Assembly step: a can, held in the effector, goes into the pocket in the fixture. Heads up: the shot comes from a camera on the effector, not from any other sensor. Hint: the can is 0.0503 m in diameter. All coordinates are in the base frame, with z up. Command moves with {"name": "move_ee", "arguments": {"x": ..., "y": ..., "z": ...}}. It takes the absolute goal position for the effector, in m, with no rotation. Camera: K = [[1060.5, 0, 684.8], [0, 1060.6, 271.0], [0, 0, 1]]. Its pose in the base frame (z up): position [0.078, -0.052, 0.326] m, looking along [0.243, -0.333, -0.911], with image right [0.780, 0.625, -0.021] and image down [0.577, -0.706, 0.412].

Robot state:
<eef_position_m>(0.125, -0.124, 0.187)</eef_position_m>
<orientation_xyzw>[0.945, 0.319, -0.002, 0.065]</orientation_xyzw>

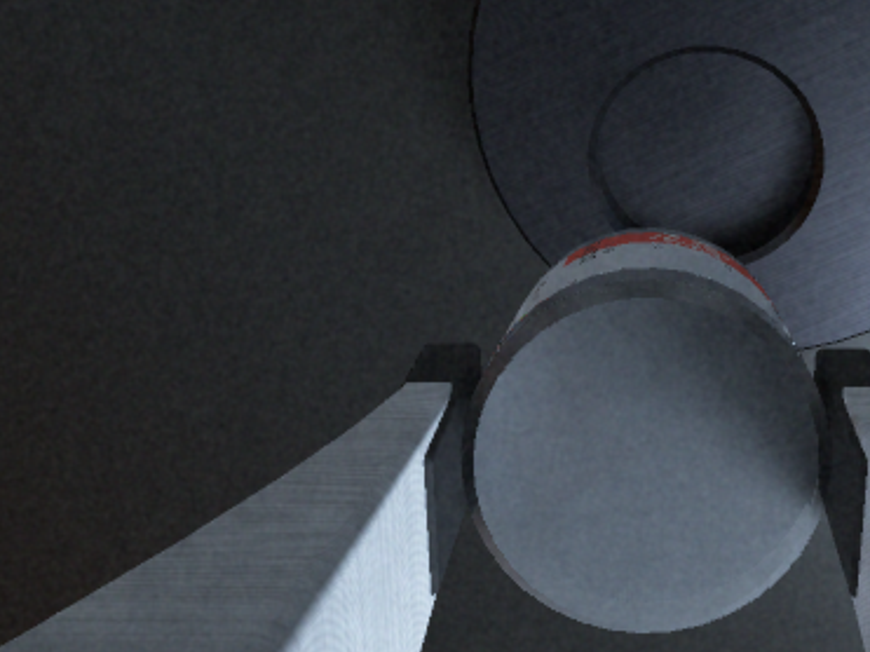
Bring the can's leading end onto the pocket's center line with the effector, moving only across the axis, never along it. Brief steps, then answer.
Now at (0.125, -0.124, 0.187)
Move by (0.001, 0.015, 0.000)
x: 0.125 + 0.001 = 0.126
y: -0.124 + 0.015 = -0.109
z: 0.187 + 0.000 = 0.187
=> {"name": "move_ee", "arguments": {"x": 0.126, "y": -0.109, "z": 0.187}}

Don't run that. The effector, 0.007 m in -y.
{"name": "move_ee", "arguments": {"x": 0.125, "y": -0.131, "z": 0.187}}
